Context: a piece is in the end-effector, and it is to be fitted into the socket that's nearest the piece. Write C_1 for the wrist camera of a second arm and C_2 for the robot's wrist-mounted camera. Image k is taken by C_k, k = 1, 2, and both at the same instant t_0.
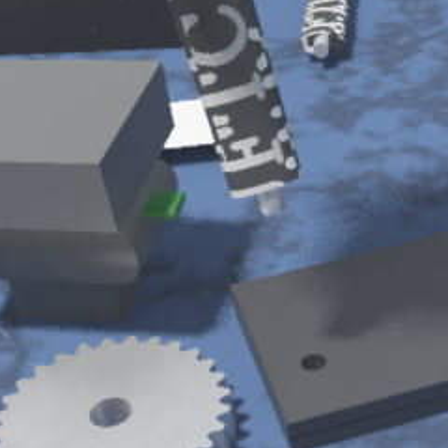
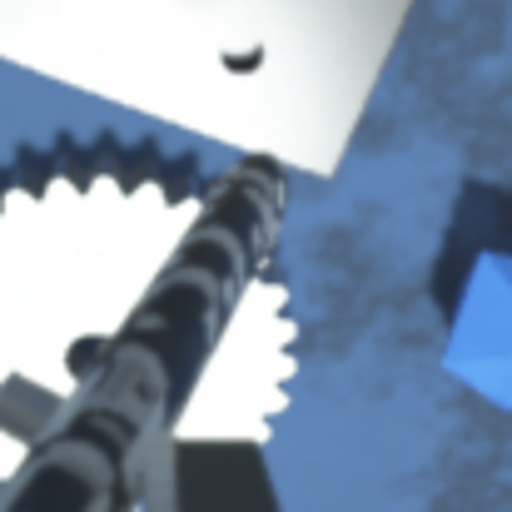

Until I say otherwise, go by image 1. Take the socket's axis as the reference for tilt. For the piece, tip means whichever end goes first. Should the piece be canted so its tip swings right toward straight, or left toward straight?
Left
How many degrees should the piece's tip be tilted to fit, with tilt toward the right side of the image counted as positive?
-8°
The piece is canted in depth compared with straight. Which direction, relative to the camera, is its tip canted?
Toward the camera
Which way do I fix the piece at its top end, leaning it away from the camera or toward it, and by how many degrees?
Toward the camera, 16°
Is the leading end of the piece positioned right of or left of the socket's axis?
Left
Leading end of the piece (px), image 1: [274, 210]
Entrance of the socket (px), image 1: [313, 362]
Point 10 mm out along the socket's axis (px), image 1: [309, 330]
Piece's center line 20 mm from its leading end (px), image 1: [246, 117]
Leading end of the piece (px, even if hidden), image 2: [250, 201]
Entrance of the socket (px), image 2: [241, 55]
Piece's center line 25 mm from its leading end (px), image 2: [185, 312]
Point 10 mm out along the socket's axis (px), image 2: [249, 77]
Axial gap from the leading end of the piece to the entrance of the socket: 43 mm
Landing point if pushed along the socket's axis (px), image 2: [219, 75]
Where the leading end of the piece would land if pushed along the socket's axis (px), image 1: [297, 362]
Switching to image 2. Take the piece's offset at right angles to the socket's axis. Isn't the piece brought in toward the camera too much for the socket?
No
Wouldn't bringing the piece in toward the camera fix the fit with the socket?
Yes
